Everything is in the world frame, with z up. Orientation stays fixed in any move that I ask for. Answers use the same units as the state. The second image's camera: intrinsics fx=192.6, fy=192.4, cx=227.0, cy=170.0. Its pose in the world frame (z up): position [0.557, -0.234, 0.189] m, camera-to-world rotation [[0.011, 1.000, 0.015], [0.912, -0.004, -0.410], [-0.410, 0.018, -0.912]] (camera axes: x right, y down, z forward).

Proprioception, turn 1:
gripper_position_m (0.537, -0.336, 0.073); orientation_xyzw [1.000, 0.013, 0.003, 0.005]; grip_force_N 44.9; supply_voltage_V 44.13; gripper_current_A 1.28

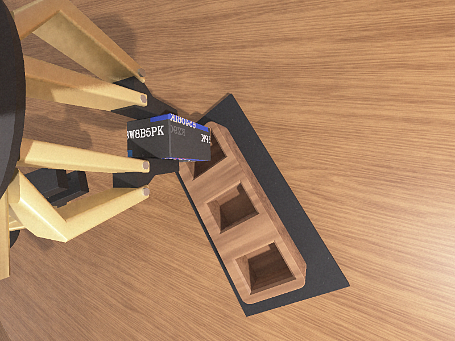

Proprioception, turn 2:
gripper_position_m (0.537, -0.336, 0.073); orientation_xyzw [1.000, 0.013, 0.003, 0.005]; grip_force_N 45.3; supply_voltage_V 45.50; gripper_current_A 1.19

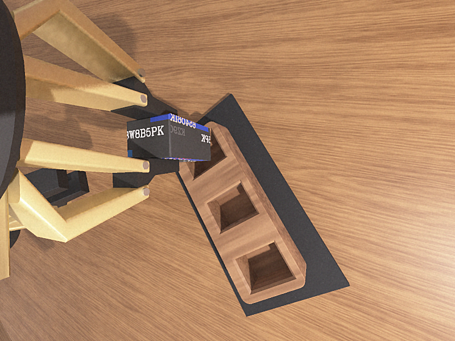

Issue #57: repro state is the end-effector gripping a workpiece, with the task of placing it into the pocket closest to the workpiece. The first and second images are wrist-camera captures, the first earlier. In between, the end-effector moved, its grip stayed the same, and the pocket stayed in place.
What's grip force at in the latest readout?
45.3 N

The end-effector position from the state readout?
(0.537, -0.336, 0.073)
